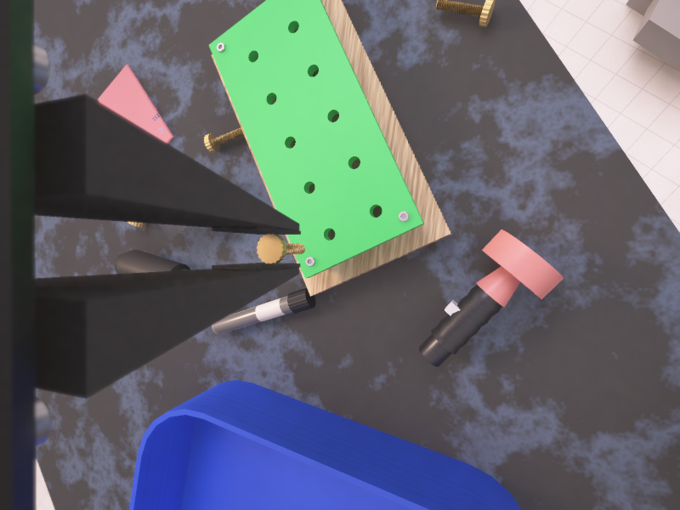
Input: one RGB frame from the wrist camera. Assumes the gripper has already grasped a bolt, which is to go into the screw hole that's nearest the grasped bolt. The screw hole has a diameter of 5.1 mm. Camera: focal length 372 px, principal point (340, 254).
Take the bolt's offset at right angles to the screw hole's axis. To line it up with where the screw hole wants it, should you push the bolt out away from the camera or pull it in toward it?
Pull in
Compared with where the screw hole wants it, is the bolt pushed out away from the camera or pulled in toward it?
Pushed out
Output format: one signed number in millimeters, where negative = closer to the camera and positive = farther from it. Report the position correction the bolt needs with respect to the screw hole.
-3.9
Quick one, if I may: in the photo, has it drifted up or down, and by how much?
Down, 6.1 mm
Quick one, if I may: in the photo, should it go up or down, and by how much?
Up, 6.1 mm
